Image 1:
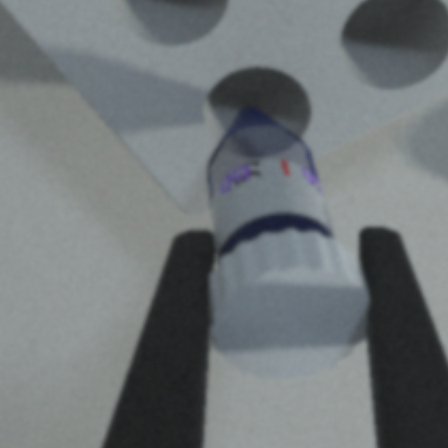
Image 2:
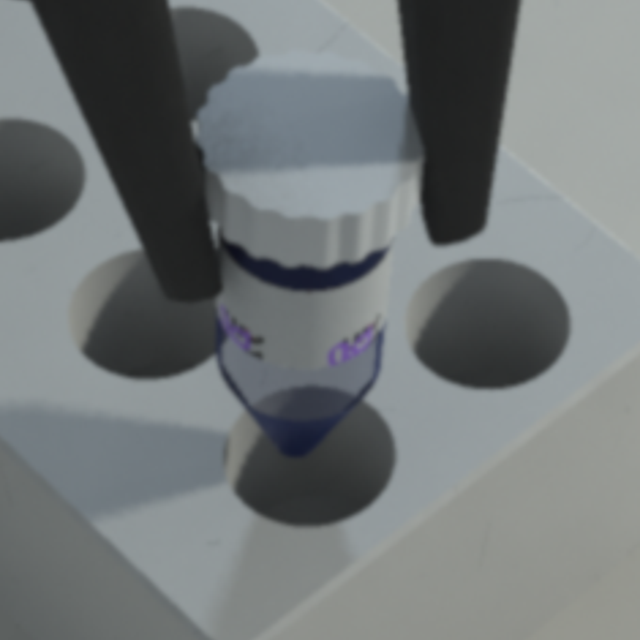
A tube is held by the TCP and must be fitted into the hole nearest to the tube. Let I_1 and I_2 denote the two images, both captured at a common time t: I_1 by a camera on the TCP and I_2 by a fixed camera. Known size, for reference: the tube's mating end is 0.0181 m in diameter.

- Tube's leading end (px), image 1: (249,117)
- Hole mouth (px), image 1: (257,114)
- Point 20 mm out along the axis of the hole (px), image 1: (262,181)
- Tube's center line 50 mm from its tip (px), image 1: (289,316)
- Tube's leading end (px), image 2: (294,442)
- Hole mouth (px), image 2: (309,455)
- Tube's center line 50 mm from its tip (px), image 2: (310,146)
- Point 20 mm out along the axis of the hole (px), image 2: (302,350)
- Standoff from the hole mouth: 2 mm
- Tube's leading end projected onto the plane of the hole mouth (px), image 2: (295,452)
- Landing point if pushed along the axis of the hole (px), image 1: (249,110)
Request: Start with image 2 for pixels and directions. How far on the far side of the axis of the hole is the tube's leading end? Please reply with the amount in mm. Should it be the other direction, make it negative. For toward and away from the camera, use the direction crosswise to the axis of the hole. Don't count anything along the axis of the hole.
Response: 1
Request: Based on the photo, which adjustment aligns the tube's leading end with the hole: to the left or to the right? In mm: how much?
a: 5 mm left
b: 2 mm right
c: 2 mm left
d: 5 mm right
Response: b
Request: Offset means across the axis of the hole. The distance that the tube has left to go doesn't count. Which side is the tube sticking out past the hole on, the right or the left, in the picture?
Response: left
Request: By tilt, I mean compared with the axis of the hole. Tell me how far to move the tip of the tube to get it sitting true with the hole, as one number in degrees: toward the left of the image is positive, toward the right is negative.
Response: -4°
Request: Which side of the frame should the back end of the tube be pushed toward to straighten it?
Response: Left
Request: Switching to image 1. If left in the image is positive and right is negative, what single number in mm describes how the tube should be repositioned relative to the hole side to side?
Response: -1 mm
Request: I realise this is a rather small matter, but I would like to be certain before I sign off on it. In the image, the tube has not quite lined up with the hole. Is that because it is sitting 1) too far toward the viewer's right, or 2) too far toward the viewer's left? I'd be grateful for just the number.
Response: 2
